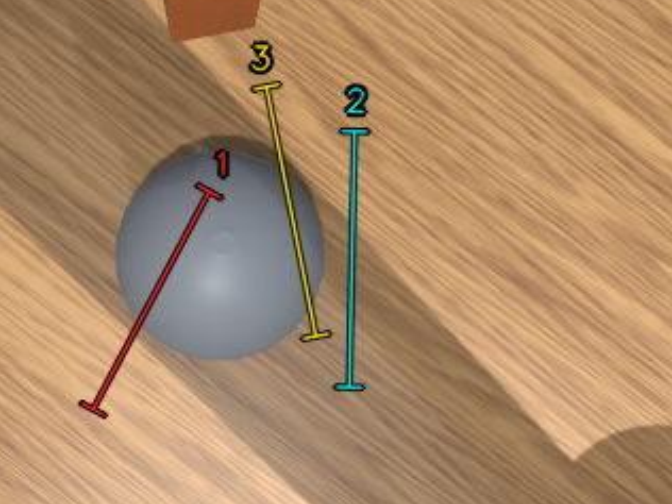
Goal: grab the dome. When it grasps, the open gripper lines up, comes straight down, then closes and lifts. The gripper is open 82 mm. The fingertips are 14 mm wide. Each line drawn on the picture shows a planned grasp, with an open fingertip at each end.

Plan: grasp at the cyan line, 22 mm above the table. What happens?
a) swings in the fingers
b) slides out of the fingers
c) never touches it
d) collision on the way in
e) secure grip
c
